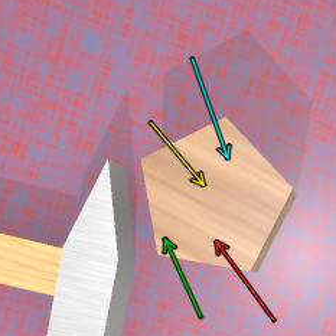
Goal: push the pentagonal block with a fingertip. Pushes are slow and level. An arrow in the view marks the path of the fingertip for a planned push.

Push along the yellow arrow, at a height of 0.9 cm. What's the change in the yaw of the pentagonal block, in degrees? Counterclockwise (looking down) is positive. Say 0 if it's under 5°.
0
